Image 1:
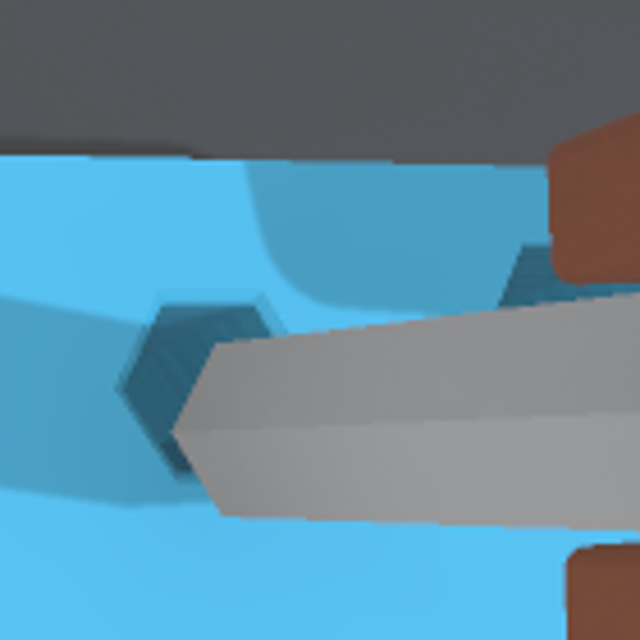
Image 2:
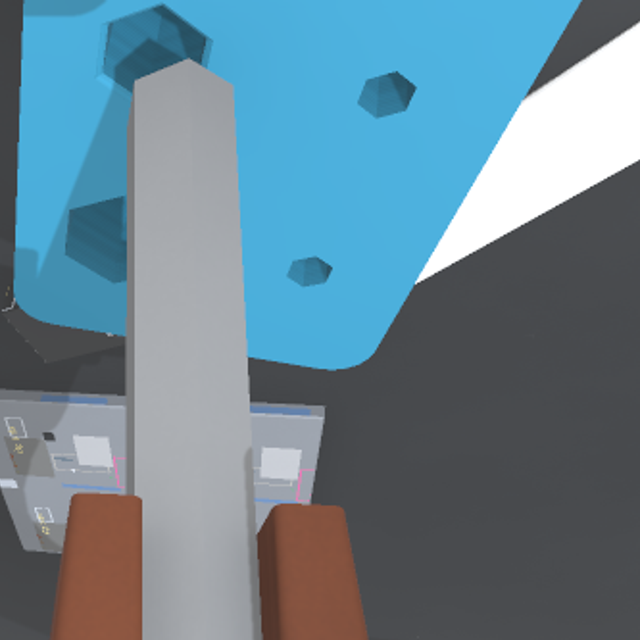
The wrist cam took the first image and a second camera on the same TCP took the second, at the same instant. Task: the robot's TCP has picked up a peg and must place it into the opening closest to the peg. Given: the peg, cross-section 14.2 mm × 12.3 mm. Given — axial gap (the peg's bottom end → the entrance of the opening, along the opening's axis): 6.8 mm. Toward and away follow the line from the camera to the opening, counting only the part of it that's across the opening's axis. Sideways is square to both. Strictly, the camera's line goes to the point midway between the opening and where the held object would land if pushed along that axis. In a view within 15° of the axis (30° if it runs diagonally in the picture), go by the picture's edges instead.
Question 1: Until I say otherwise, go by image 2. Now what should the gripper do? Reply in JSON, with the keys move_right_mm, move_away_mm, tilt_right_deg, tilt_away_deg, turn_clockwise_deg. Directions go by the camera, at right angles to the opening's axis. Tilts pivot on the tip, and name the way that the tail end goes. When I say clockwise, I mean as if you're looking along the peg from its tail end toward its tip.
{"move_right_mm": -4.4, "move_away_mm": -0.1, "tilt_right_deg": -8, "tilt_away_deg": 0, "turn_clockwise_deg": 0}
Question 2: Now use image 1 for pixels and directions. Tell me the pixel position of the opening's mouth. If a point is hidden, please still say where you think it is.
(219, 385)
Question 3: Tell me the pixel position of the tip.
(261, 428)
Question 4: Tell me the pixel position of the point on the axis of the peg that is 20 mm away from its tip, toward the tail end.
(389, 423)
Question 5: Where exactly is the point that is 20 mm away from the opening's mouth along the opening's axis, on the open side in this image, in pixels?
(335, 333)
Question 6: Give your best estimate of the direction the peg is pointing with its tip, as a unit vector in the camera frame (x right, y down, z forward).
[-0.53, 0.02, 0.85]
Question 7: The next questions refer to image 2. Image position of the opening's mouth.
(152, 60)
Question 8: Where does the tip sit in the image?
(178, 103)
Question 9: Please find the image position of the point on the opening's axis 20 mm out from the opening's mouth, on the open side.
(130, 174)
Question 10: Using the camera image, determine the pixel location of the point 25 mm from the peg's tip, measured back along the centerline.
(182, 258)
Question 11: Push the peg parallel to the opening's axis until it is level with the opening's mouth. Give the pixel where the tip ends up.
(185, 66)
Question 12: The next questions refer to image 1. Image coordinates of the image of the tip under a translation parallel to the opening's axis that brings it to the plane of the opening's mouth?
(224, 443)
